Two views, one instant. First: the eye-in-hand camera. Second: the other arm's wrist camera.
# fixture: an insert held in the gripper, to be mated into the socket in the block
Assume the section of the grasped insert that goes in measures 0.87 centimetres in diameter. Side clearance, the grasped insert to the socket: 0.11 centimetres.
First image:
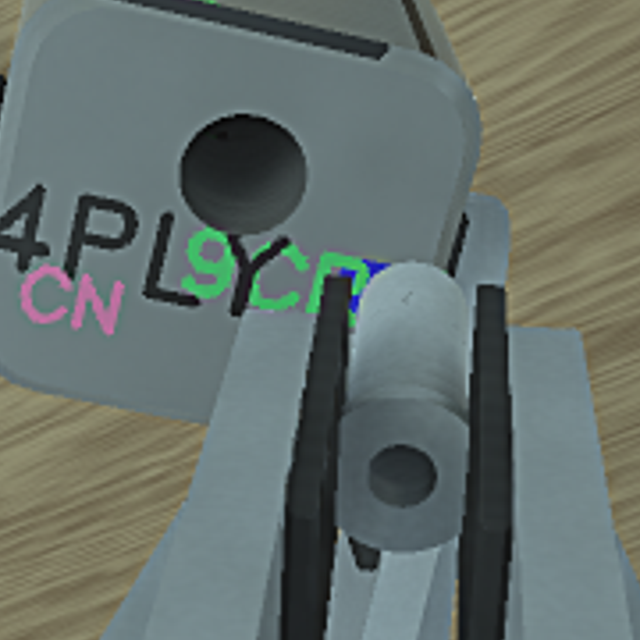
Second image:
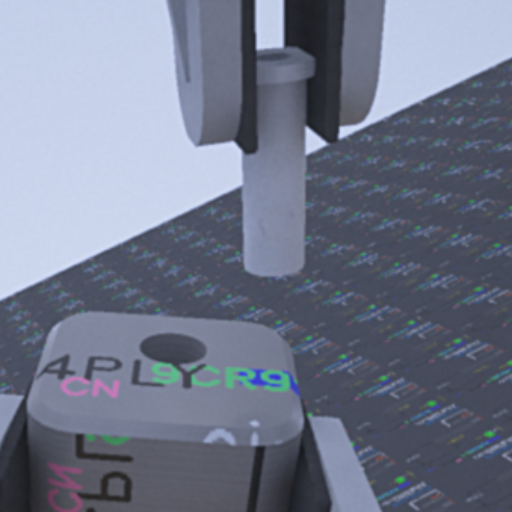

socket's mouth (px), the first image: (243, 175)

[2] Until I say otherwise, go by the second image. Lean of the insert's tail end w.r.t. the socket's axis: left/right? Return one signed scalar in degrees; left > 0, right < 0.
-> +8

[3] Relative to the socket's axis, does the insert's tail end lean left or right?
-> left
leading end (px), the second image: (274, 264)
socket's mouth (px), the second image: (173, 348)
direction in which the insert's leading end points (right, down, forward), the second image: [0.10, 0.82, 0.56]
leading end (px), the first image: (412, 312)

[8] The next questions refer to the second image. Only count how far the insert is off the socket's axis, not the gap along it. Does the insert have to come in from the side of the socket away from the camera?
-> No

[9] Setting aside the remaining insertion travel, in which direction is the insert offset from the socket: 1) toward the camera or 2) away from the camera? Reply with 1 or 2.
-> 1
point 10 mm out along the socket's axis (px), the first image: (248, 218)

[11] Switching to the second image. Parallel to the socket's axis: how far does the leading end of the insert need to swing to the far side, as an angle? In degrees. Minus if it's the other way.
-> -1

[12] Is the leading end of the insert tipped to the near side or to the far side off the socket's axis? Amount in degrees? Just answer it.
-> far side, 1 deg
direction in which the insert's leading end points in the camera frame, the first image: [0.06, -0.42, 0.91]
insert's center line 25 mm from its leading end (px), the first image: (403, 451)
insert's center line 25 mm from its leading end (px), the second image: (273, 87)
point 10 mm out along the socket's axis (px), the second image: (177, 290)
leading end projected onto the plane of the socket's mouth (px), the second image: (260, 362)
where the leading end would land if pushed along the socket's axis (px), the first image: (392, 237)

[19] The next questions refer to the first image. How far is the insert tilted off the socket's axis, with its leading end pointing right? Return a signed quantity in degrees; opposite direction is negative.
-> +7

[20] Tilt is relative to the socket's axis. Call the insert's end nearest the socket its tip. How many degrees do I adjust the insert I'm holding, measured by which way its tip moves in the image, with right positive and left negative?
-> -7°
